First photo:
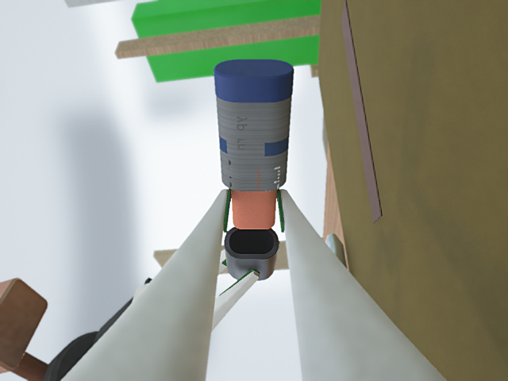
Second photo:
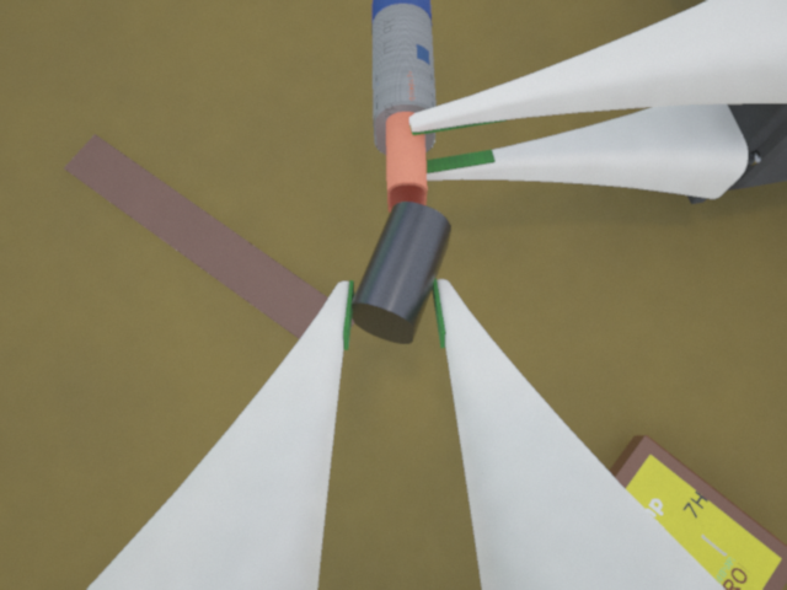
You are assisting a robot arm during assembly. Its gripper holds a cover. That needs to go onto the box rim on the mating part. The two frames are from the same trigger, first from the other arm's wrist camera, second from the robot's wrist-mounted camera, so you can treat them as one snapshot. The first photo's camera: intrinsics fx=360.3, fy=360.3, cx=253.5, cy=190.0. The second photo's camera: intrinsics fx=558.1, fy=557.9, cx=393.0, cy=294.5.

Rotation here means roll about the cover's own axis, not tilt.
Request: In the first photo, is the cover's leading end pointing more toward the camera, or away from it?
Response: Toward
